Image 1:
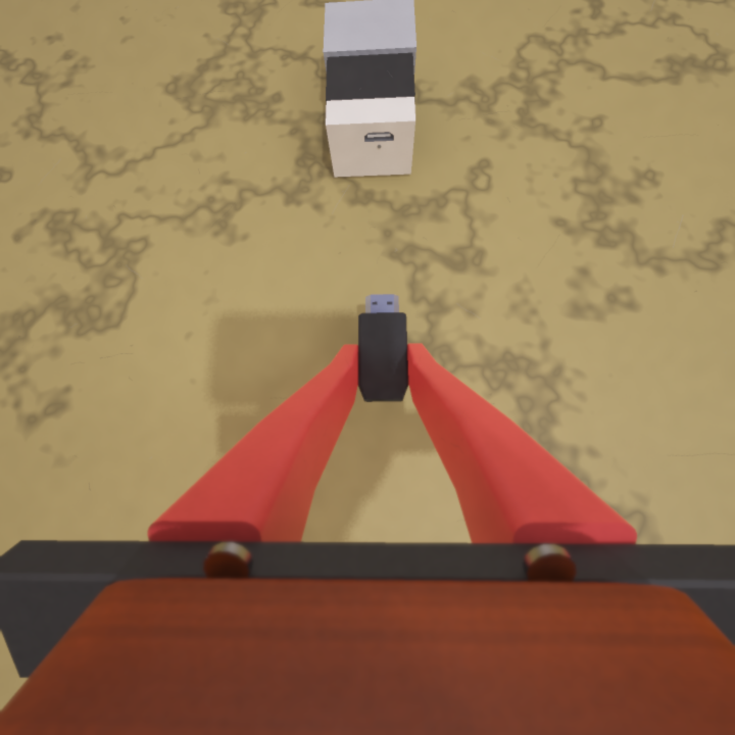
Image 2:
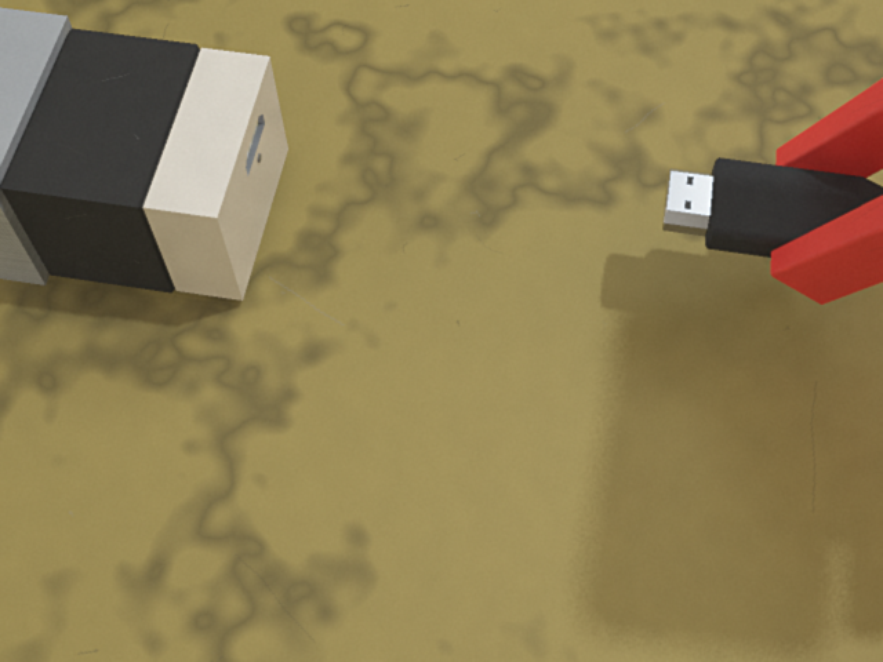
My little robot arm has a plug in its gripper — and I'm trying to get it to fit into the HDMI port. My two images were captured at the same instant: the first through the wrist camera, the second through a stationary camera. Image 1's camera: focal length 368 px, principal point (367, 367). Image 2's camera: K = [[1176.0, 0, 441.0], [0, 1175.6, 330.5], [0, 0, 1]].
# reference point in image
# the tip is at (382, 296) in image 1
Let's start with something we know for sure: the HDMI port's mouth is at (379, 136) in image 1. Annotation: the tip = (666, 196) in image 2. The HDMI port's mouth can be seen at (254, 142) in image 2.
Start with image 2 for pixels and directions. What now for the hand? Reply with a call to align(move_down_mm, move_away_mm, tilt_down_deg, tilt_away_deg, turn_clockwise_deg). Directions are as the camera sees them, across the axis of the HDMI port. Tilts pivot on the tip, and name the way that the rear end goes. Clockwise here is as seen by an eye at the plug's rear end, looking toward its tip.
align(0.1, -0.1, 0, 0, 0)
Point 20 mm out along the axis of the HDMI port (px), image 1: (379, 169)
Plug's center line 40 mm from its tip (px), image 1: (383, 388)
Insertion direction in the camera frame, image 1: [0.00, -0.96, 0.29]
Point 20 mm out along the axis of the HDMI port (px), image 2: (346, 154)
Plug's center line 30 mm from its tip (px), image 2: (814, 216)
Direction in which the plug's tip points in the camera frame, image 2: [-0.98, -0.15, 0.10]
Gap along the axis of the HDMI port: 87 mm
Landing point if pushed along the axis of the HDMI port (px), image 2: (255, 141)
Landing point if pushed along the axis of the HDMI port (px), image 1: (379, 136)
